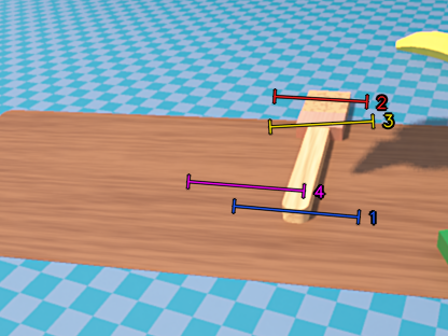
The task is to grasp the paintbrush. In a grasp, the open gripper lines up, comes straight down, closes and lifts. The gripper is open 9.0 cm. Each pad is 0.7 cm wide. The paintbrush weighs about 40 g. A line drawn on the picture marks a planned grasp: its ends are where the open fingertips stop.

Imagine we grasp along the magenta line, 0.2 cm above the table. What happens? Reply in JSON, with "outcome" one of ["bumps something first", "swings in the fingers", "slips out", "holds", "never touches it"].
{"outcome": "bumps something first"}
